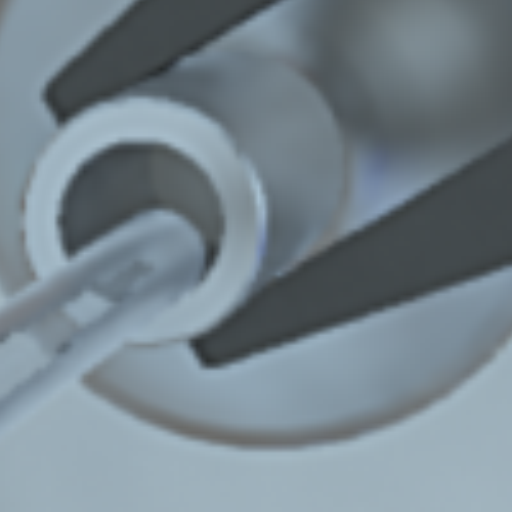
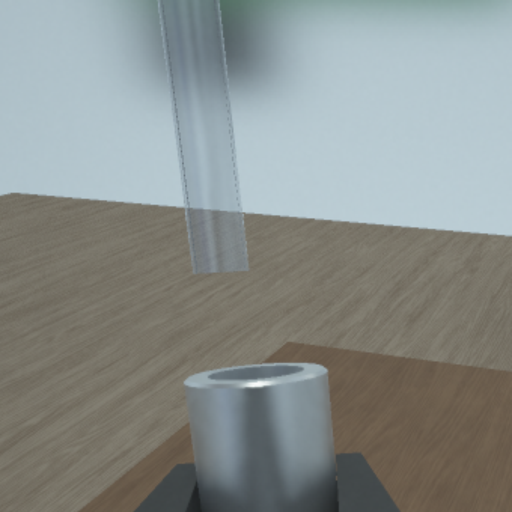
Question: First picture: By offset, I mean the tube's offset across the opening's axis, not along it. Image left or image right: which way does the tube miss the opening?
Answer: Image right
